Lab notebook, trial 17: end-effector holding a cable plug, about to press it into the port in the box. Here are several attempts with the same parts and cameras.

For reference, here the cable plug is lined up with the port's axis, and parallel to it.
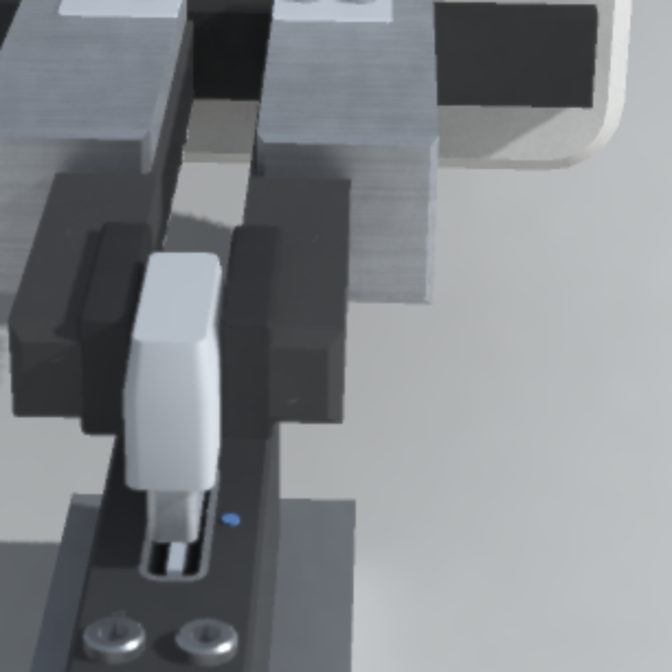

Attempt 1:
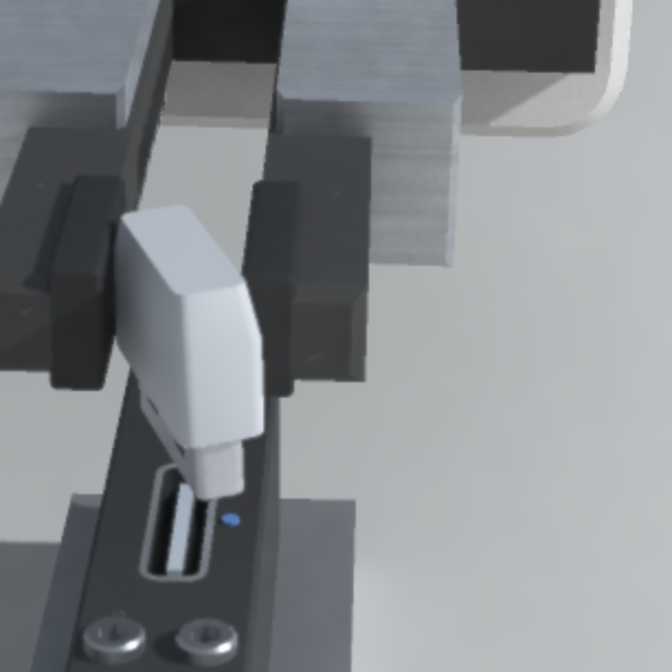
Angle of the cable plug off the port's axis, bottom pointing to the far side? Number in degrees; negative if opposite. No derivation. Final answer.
0
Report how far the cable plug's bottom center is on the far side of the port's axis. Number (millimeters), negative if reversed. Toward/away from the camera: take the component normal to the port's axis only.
-2.9
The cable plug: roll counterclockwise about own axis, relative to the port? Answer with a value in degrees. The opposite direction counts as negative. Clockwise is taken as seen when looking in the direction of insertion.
21
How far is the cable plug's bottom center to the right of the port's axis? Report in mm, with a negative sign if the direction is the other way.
1.3
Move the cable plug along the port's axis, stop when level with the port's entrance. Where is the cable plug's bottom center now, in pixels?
(192, 532)

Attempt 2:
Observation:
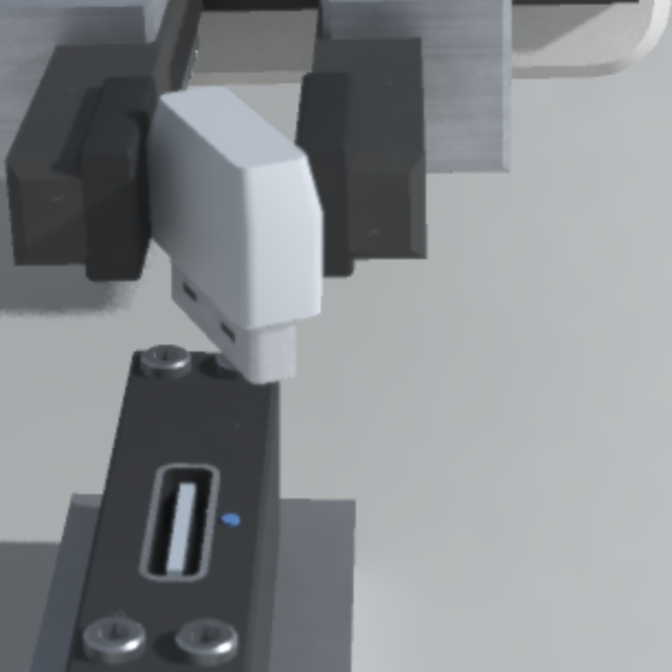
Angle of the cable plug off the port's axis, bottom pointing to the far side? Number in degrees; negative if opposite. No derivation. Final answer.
0
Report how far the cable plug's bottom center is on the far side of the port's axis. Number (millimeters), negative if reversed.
-3.7
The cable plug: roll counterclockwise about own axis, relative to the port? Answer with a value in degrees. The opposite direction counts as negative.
27
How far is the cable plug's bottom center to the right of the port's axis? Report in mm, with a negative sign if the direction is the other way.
6.1
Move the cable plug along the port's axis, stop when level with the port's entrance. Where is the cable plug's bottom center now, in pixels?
(233, 535)

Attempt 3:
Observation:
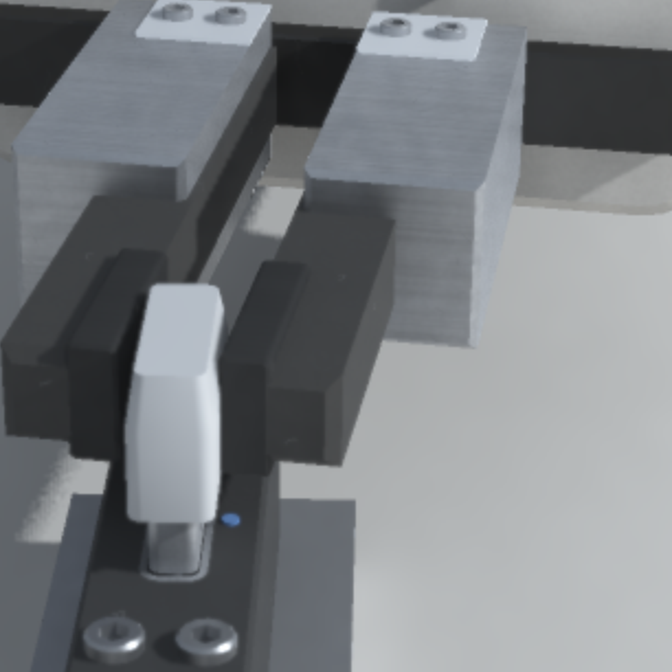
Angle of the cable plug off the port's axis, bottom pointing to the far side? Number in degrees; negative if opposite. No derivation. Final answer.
0
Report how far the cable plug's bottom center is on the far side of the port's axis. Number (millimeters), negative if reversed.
-0.1
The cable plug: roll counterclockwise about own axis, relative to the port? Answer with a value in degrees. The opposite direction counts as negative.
0
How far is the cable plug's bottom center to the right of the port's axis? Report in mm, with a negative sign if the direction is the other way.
0.0
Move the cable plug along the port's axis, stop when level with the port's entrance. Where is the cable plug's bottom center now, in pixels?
(181, 520)

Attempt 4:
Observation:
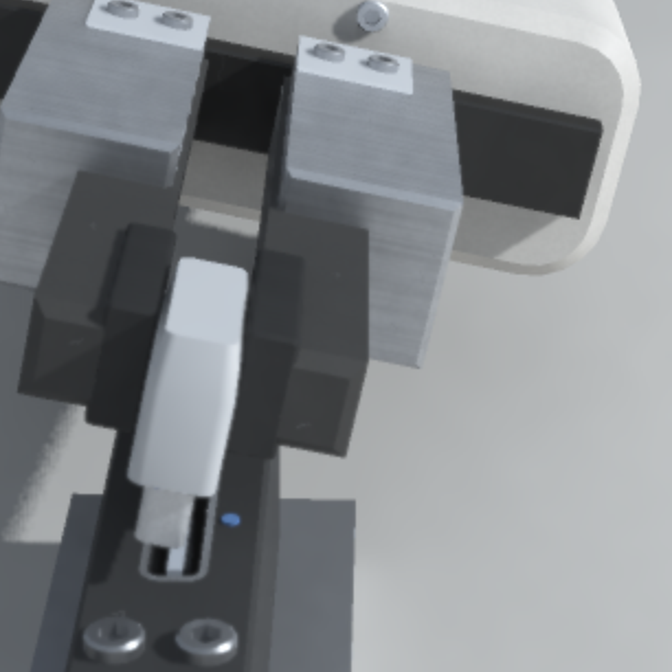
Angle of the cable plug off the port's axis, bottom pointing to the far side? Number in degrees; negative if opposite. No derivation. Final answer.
-3
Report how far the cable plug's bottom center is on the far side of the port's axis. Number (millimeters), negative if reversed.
-3.9
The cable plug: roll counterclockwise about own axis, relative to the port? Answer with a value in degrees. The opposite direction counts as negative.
0
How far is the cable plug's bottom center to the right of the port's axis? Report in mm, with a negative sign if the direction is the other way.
-1.6
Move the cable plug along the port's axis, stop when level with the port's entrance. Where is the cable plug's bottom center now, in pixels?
(167, 538)
